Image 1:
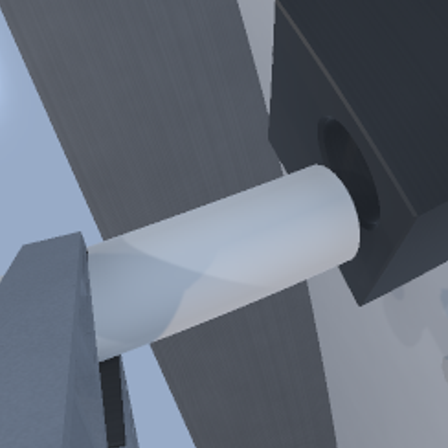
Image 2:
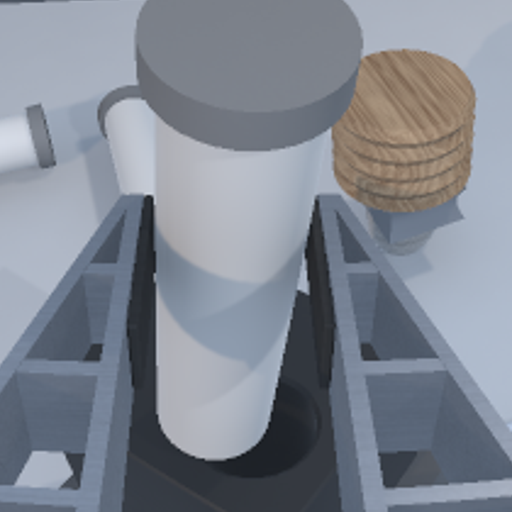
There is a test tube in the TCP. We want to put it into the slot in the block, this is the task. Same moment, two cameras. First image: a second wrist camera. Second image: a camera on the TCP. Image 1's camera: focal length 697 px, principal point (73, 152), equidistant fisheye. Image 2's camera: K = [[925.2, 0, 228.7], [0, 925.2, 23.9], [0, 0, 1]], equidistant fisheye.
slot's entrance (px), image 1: (347, 173)
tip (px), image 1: (332, 212)
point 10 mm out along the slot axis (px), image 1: (314, 188)
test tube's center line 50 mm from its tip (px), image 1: (164, 278)
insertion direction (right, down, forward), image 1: [0.92, -0.39, -0.02]
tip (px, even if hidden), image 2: (213, 411)
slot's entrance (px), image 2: (255, 424)
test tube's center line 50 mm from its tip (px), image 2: (224, 303)
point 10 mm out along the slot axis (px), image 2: (251, 402)
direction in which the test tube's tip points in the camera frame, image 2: [-0.06, 0.76, 0.65]
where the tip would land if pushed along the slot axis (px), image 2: (216, 424)
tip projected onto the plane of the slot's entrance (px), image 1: (352, 202)
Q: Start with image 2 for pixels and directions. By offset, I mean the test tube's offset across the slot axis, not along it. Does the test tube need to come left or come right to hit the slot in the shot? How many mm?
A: Right, 9 mm
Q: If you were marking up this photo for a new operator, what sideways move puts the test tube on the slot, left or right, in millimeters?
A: Right, 9 mm
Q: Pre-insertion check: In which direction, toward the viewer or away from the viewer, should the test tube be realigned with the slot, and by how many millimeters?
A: Toward the viewer, 2 mm
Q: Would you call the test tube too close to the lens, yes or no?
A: No
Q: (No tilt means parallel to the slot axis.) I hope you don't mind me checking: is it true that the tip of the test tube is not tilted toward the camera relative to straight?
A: Yes
